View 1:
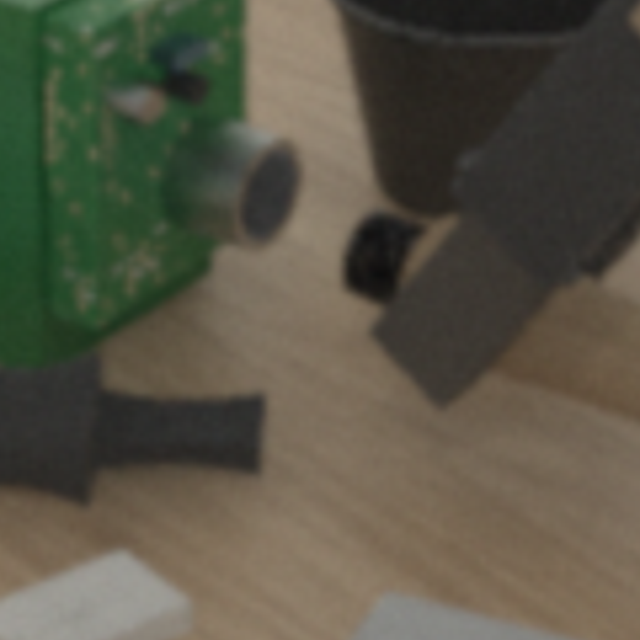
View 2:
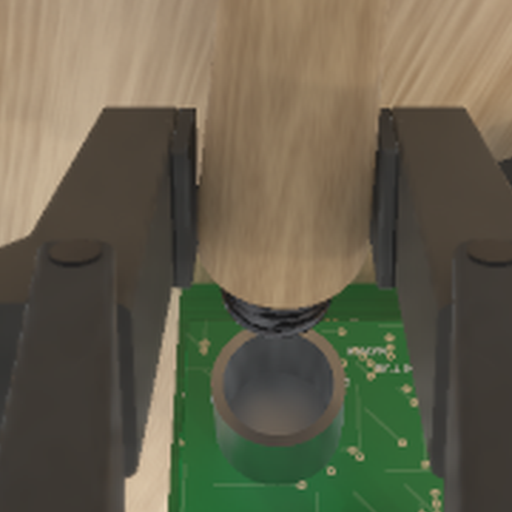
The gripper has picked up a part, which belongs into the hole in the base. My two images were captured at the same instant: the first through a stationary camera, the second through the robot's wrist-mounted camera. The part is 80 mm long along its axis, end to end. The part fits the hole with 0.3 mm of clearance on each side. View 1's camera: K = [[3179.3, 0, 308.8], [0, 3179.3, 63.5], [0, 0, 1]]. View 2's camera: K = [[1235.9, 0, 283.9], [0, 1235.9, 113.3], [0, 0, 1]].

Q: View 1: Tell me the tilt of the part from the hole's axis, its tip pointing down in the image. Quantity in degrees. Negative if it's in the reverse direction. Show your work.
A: Tip at [366, 251]
50 mm back along its center line: [617, 355]
If it were straight, that would be at [626, 339]
The difference has a component of 18.0 px down in the image
At about 6.29 px/mm, that's 18.0 / 6.29 = 2.9 mm
Its back end leans asin(2.9 / 50) = 3° that way, so its tip points up in the image
Answer: -3

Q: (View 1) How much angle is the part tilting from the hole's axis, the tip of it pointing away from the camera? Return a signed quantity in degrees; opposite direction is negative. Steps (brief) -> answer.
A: Tip at [366, 251]
50 mm back along its center line: [617, 355]
If it were straight, that would be at [626, 339]
The difference has a component of 2.7 px towards the camera
At about 2.61 px/mm, that's 2.7 / 2.61 = 1.0 mm
Its back end leans asin(1.0 / 50) = 1° that way, so its tip points away from the camera
Answer: +1

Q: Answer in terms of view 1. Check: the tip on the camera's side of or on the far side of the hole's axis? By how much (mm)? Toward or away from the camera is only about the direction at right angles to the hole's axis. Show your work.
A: View 1: tip at [366, 251], hole at [269, 195]
View 2: tip at [276, 290], hole at [278, 382]
Let g be the gap along the axis, d the offset away from view 1's camera, and s the offset downward in view 1
s ≈ 3.7 mm
In view 1 it looks 18.4 mm out along the axis: 0.86 g + 0.52 d = 18.4
In view 2 it looks -0.3 mm across the axis (right is positive): -0.84 d + 0.54 s = -0.3
Solving: g = 19.7 mm, d = 2.7 mm
Answer: 2.7 mm to the far side

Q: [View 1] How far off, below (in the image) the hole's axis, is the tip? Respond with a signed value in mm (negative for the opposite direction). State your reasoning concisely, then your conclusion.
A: Tip at [366, 251], hole at [269, 195]
Gap along the axis ≈ 19.9 mm
Pushed straight in, it lands at [270, 218]
Its miss has a component of 21.5 px down in the image
Scale that way ≈ 5.88 px/mm
Offset = 21.5 / 5.88 = 3.7 mm
Answer: +3.7
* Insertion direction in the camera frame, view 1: [-0.82, -0.25, 0.52]
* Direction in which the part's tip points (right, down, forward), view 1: [-0.79, -0.30, 0.54]
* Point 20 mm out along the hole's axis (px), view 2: [278, 319]
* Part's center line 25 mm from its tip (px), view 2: [286, 185]
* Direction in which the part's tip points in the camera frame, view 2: [-0.05, 0.63, 0.78]
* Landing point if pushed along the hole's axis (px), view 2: [276, 354]
